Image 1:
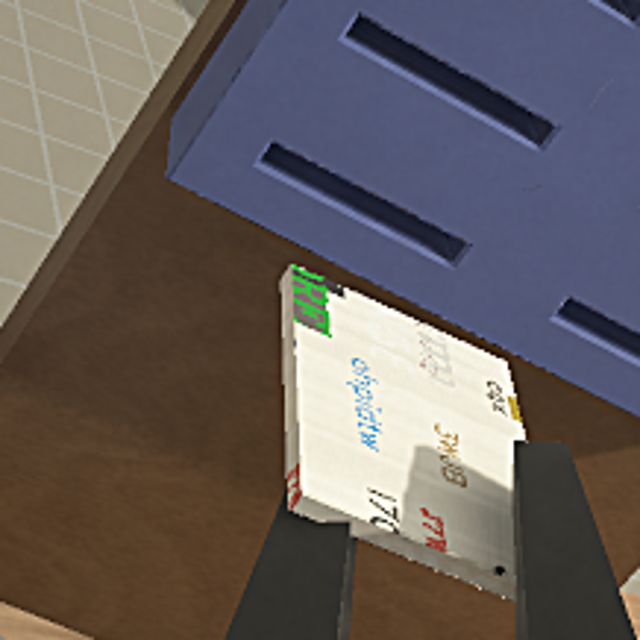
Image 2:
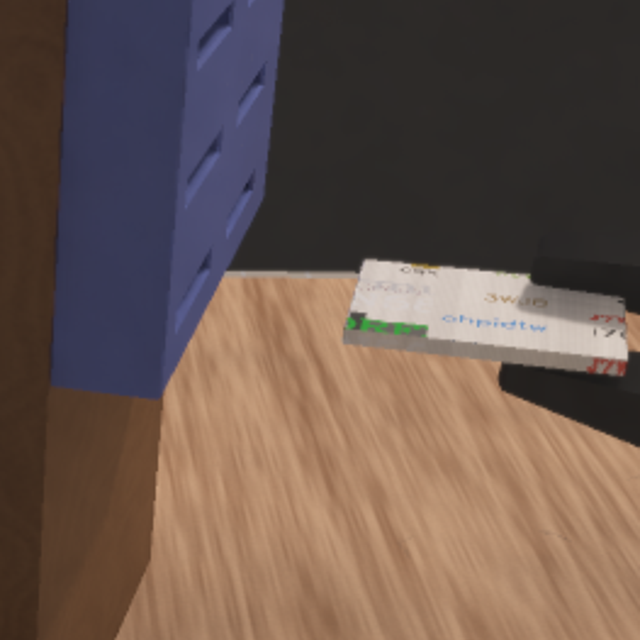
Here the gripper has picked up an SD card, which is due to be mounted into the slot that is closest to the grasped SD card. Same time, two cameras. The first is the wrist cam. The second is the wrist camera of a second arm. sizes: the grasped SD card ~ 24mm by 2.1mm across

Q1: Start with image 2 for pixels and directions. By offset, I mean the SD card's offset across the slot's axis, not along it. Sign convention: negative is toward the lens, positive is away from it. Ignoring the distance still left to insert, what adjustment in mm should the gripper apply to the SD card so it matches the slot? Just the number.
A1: -1.8
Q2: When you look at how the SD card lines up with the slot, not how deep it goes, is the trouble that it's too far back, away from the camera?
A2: Yes
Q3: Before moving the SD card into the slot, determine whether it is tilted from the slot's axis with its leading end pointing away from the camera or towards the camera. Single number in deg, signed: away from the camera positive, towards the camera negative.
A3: 0.0
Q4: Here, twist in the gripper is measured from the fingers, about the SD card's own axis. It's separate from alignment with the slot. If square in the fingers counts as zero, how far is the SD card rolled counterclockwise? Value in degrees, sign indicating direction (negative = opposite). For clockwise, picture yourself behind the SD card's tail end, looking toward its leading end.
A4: -30.6
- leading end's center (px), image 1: (395, 320)
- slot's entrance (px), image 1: (364, 206)
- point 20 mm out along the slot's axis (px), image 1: (378, 311)
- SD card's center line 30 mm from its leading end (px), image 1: (428, 539)
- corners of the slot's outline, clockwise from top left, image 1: (272, 143), (467, 246), (452, 265), (258, 164)
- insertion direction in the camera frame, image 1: [-0.08, -0.43, 0.90]
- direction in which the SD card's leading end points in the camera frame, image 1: [-0.08, -0.43, 0.90]
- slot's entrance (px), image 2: (194, 288)
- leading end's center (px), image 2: (353, 299)
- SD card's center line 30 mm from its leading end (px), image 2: (606, 326)
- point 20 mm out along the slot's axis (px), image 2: (350, 304)
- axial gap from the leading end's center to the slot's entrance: 20.1 mm
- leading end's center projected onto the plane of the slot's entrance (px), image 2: (197, 283)
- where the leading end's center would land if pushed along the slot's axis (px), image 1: (379, 213)
